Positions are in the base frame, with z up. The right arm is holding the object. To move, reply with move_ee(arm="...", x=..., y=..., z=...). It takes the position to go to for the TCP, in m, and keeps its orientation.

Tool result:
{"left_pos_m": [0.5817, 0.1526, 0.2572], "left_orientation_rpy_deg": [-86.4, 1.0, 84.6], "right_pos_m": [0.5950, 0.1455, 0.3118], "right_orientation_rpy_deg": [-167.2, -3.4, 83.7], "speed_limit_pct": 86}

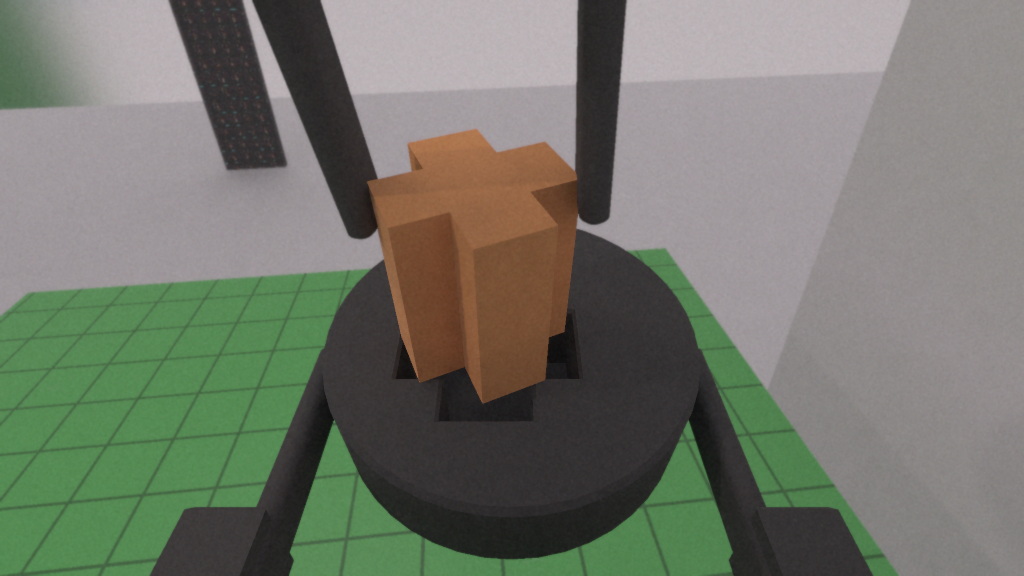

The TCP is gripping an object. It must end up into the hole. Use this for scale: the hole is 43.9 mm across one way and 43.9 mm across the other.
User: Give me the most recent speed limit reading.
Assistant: 86%

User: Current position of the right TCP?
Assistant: [0.5950, 0.1455, 0.3118]

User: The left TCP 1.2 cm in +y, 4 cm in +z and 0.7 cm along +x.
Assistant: move_ee(arm="left", x=0.5887, y=0.1646, z=0.2972)
